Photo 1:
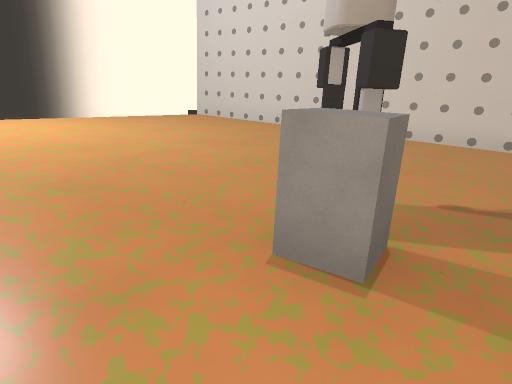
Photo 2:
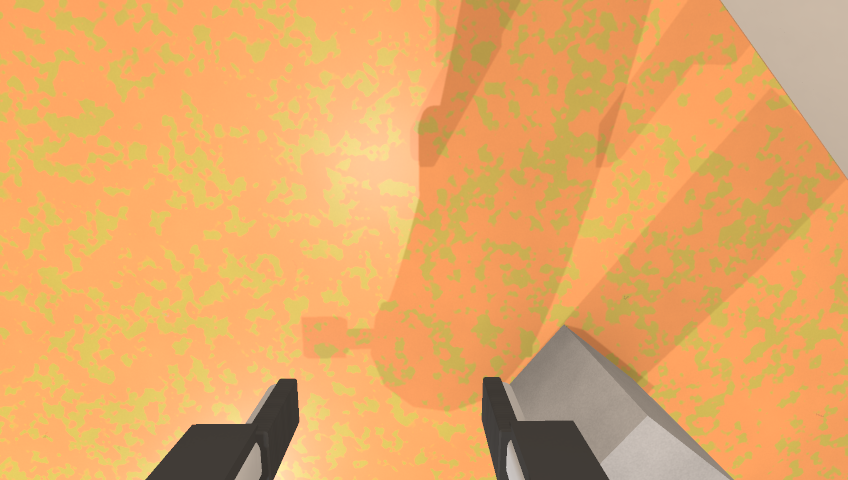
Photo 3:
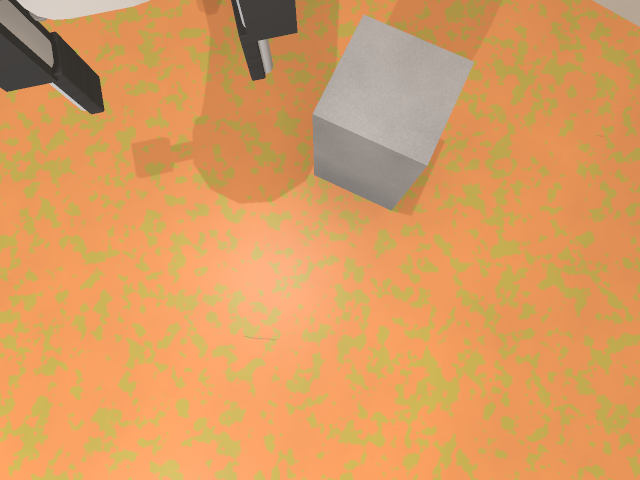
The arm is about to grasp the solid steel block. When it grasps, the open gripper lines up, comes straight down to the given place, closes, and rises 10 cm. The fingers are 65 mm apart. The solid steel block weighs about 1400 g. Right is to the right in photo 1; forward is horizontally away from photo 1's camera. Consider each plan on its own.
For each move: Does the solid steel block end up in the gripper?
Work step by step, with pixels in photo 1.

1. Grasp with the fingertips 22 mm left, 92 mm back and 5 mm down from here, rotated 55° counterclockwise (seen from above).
Open fingertips: (289, 143) and (416, 158)
Their height above the table: 57 mm
Way in: clear.
The fingers overlap it by 19 mm from their tips.
Width at the pads: 49 mm
Once gripped, the pads press on it head-on.
Weight: about 1400 g
Center of mass: (339, 185), 1 mm horizontally from the middle of where it's gripped
The pads can hold that.
Answer: Yes.

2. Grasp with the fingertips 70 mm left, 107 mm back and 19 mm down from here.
Open fingertips: (246, 164) and (259, 200)
Their height above the table: 43 mm
Way in: clear.
Between the pads: nothing. They close 6 mm to the side of it.
Answer: No.

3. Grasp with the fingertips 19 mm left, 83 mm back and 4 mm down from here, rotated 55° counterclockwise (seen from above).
Open fingertips: (292, 139) and (413, 153)
Their height above the table: 58 mm
Way in: clear.
The fingers overlap it by 18 mm from their tips.
Width at the pads: 49 mm
Once gripped, the pads press on it head-on.
Weight: about 1400 g
Center of mass: (339, 185), 9 mm horizontally from the middle of where it's gripped
The pads can hold that.
Answer: Yes.

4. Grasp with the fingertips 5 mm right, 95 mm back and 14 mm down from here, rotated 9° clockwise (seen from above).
Open fingertips: (425, 187) and (379, 157)
Their height above the table: 49 mm
Way in: clear.
The fingers overlap it by 27 mm from their tips.
They meet a corner or a slope.
That's too steep for friction to hold.
Answer: No.

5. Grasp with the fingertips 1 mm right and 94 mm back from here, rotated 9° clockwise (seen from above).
Open fingertips: (421, 154) and (375, 134)
Their height above the table: 62 mm
Way in: clear.
The fingers overlap it by 14 mm from their tips.
They meet a corner or a slope.
That's too steep for friction to hold.
Answer: No.
